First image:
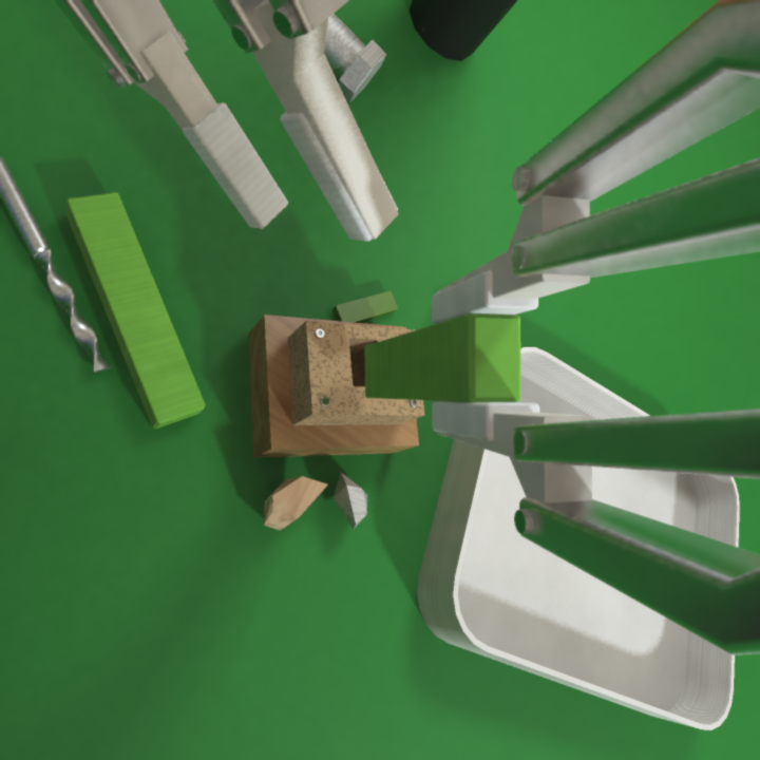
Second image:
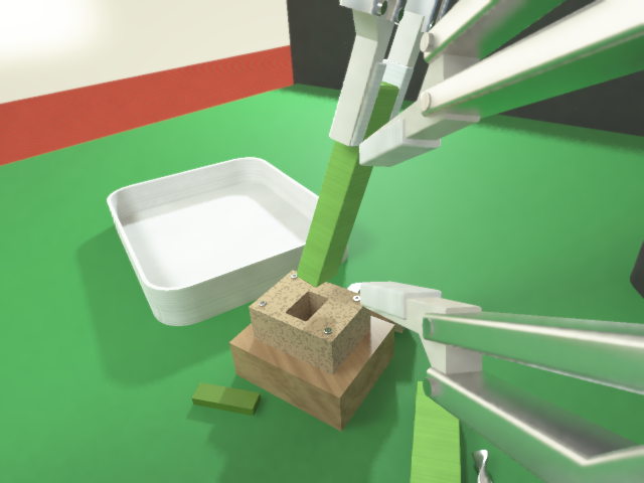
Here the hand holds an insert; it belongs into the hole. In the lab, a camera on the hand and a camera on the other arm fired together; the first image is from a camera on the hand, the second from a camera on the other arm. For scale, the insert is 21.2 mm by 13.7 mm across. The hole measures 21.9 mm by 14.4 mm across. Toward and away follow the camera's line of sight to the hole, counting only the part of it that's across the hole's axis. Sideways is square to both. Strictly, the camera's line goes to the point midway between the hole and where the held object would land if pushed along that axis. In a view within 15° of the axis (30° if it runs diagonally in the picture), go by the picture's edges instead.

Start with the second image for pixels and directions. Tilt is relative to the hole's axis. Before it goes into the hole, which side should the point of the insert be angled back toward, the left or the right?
It should be angled back toward the right.

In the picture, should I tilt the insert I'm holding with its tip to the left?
No

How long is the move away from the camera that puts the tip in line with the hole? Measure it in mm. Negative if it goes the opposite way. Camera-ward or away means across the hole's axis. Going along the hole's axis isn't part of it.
-5.5

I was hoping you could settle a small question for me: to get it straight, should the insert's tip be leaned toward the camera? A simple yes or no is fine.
No

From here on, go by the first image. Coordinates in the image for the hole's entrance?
(365, 362)

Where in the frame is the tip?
(380, 371)

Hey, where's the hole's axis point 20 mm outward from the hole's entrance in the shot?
(388, 349)

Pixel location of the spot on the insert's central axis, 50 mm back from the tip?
(422, 366)

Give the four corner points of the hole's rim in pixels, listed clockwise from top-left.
(348, 337), (377, 339), (382, 387), (352, 386)

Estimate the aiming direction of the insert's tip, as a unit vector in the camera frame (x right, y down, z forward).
[-0.27, 0.01, 0.96]

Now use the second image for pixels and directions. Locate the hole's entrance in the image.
(307, 305)

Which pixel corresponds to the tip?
(316, 276)

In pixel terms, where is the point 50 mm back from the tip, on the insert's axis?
(343, 192)

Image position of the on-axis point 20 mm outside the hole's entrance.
(304, 275)

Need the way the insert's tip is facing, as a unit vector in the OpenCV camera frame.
[-0.26, 0.86, 0.44]

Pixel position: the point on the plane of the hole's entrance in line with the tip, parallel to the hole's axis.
(318, 298)

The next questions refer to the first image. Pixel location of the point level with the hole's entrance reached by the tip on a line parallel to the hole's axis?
(364, 380)

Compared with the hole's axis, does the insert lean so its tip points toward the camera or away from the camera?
away
